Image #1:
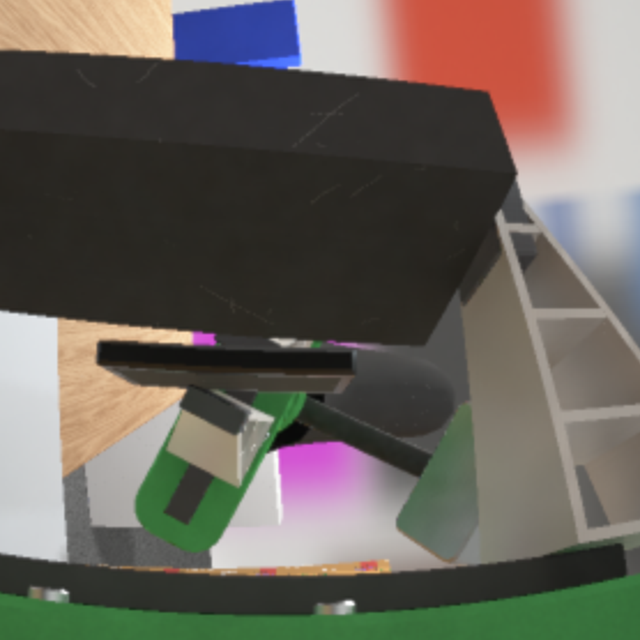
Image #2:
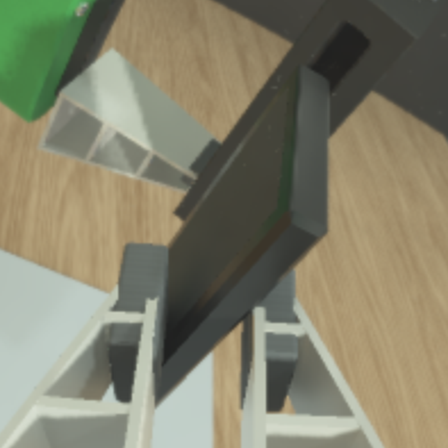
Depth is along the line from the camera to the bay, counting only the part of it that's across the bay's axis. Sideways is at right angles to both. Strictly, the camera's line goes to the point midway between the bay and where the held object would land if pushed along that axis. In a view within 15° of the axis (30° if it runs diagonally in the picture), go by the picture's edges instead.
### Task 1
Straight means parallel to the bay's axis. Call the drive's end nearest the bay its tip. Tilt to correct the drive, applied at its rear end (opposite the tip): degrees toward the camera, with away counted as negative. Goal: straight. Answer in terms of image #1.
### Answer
20°

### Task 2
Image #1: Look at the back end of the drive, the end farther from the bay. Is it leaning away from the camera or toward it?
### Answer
Away

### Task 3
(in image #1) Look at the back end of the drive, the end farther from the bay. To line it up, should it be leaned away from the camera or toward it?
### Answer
Toward it

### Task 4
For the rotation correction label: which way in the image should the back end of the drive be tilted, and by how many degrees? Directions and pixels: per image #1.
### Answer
Left, 7°

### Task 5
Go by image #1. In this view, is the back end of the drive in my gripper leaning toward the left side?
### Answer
No

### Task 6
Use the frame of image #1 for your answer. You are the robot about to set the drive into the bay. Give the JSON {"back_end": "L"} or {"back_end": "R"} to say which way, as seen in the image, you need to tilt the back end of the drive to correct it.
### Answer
{"back_end": "L"}
